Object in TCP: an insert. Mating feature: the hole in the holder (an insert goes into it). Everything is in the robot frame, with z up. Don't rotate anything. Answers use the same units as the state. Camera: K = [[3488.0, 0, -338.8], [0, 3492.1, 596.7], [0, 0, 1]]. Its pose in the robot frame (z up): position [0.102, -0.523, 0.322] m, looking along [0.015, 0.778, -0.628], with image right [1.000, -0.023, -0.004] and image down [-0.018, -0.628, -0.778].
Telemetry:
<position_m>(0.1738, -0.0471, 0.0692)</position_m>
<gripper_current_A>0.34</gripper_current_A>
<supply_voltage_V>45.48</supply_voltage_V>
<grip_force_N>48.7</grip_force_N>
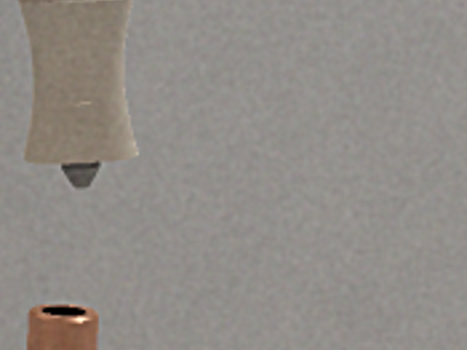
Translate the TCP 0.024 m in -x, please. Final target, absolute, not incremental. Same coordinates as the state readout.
(0.1498, -0.0471, 0.0692)
